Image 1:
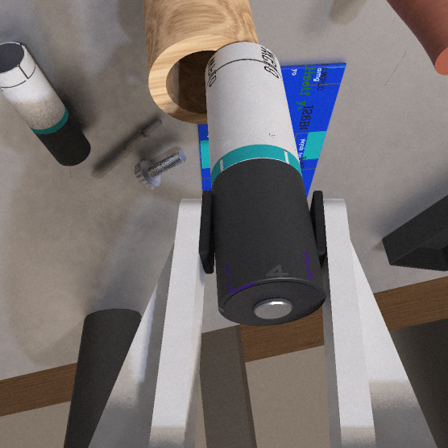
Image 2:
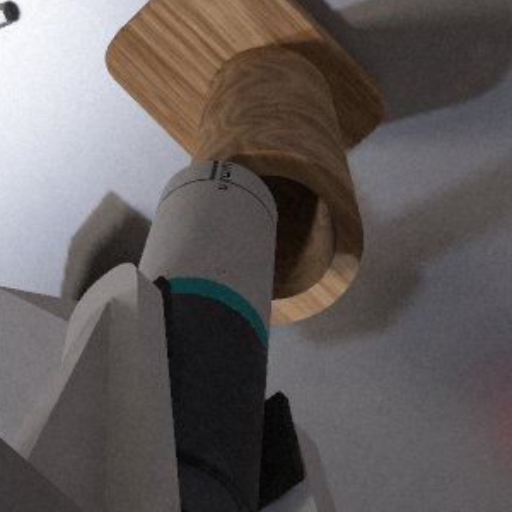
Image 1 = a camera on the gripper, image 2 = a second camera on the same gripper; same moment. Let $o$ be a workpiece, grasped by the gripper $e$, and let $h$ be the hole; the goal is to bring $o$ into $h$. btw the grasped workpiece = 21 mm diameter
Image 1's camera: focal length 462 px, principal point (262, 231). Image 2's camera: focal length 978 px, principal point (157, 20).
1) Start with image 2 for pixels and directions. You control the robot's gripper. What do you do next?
Tilt the workpiece's back end 2.2° to the right and 6.4° nearer to the camera, pivoting on its tip. Shift the workpiece 9 mm to the right and 5 mm further from the camera. Then push it straight in.
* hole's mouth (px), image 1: (208, 84)
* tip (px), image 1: (243, 75)
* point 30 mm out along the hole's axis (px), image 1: (220, 169)
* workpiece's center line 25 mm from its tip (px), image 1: (251, 139)
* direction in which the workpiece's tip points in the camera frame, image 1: [-0.11, -0.82, 0.56]
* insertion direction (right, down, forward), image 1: [-0.16, -0.87, 0.46]
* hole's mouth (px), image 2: (269, 238)
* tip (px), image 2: (217, 213)
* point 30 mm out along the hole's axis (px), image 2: (270, 321)
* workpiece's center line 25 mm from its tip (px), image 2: (202, 293)
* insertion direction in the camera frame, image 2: [0.11, -0.20, 0.97]
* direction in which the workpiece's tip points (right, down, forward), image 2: [0.15, -0.30, 0.94]
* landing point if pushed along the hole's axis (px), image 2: (218, 209)
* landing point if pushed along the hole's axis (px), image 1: (242, 70)
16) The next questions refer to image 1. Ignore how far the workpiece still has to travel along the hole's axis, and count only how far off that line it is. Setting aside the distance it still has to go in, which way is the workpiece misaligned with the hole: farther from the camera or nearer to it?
Nearer
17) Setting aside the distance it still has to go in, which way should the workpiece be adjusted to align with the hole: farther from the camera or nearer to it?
Farther
